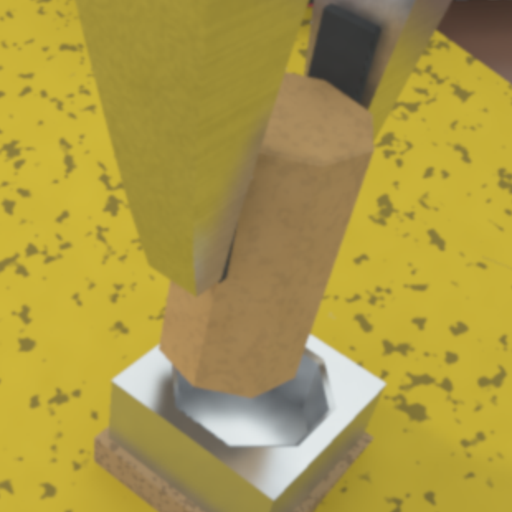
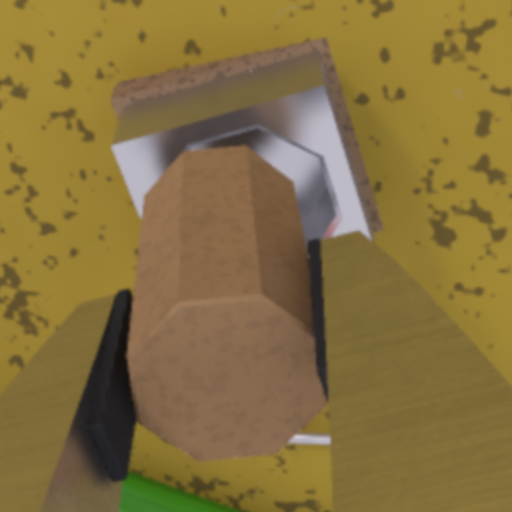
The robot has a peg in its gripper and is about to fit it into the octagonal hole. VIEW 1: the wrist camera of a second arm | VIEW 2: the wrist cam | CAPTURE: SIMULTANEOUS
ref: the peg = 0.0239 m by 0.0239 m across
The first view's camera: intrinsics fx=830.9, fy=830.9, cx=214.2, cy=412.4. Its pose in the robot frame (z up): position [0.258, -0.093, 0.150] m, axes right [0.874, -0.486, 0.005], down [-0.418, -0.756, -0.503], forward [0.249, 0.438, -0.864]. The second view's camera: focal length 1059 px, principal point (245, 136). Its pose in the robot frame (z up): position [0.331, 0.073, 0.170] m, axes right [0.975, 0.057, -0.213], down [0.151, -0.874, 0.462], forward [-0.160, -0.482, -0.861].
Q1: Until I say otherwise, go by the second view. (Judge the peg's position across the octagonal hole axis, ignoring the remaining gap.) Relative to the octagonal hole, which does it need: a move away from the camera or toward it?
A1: away
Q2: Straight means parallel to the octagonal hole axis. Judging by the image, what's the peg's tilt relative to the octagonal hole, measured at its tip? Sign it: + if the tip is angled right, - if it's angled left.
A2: -3°
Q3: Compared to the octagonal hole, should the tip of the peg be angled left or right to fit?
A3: Right.
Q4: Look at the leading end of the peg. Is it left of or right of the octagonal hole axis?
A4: Left
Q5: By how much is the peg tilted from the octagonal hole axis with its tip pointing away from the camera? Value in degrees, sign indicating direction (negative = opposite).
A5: 1
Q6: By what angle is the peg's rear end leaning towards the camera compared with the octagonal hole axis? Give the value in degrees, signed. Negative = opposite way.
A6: 1
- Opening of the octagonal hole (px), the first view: (253, 382)
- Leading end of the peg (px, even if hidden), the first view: (229, 346)
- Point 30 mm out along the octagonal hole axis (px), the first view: (286, 255)
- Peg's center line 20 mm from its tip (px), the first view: (252, 255)
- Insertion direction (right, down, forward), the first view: [-0.14, 0.63, 0.76]
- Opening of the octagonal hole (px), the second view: (249, 210)
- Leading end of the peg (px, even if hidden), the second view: (221, 214)
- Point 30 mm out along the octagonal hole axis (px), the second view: (246, 310)
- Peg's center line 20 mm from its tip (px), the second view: (224, 279)
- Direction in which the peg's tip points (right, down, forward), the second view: [-0.04, -0.39, 0.92]
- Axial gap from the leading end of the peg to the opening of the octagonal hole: 8 mm
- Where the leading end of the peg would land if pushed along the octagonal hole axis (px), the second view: (223, 191)
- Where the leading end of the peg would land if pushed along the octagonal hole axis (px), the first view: (222, 377)
